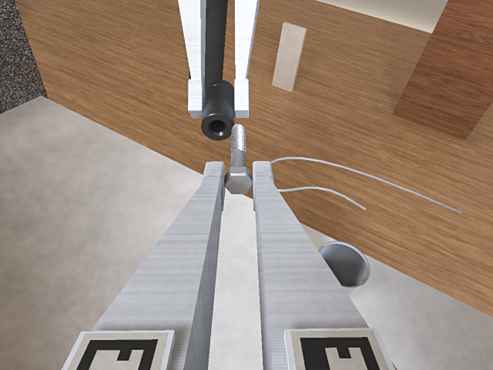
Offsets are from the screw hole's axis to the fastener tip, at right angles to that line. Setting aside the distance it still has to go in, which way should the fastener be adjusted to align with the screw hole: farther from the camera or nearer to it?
Farther

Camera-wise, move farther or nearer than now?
Farther

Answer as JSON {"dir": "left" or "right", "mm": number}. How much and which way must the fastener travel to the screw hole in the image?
{"dir": "left", "mm": 12.1}

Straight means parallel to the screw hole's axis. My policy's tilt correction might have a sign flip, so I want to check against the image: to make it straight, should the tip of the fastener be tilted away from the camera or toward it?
The tip should be tilted toward the camera.

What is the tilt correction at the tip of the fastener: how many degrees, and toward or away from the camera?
6.7° toward the camera

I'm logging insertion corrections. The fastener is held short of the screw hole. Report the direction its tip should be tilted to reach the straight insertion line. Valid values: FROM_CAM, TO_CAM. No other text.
TO_CAM
